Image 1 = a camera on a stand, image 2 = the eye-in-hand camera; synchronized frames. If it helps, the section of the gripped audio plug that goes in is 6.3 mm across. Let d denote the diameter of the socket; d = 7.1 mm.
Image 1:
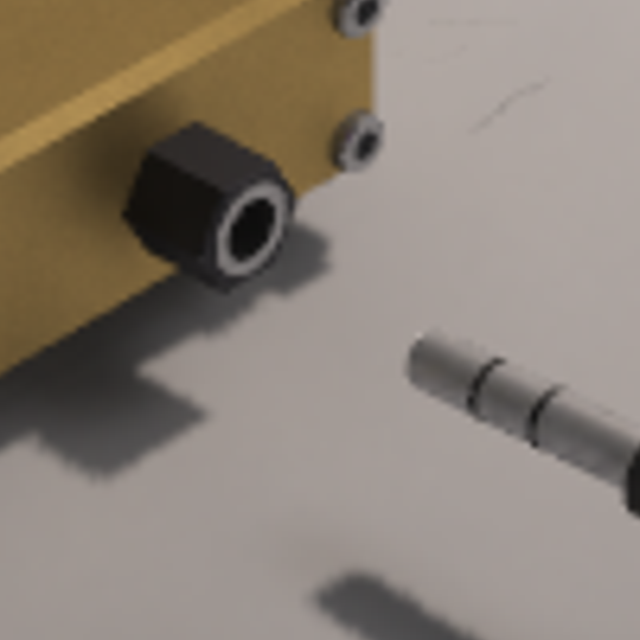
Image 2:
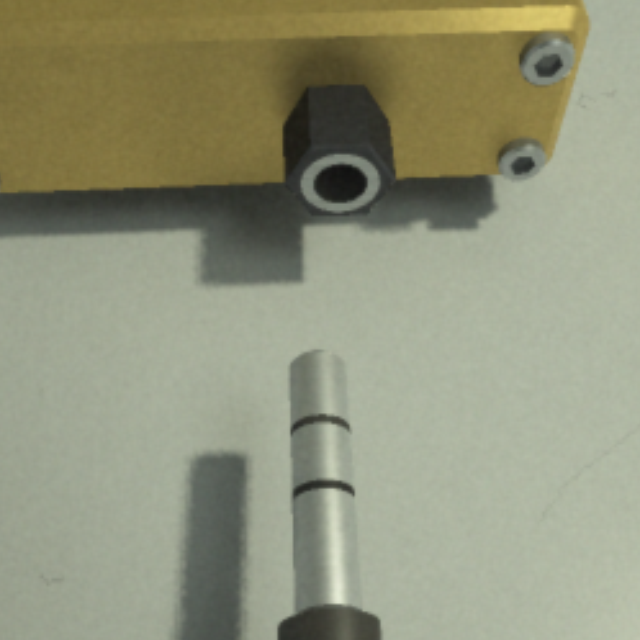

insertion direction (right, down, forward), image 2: [-0.05, -0.86, 0.51]
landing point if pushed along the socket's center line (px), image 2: (309, 185)
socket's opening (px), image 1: (251, 229)
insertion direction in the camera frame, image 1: [-0.70, -0.42, 0.58]
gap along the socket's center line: 27.1 mm

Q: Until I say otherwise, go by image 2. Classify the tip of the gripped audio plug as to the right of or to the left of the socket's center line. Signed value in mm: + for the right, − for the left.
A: -4.0
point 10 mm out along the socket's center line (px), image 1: (323, 268)
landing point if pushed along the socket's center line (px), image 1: (223, 246)
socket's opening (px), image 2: (340, 183)
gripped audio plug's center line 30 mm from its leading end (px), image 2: (329, 625)
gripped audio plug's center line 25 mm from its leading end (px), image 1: (616, 450)

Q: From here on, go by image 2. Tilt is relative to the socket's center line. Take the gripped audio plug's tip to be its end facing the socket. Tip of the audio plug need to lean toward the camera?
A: Yes

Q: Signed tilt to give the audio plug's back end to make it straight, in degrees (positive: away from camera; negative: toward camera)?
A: +3°
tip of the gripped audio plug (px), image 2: (317, 361)
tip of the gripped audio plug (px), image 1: (422, 355)
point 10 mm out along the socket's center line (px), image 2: (344, 243)
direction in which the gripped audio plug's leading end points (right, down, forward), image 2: [-0.06, -0.84, 0.55]
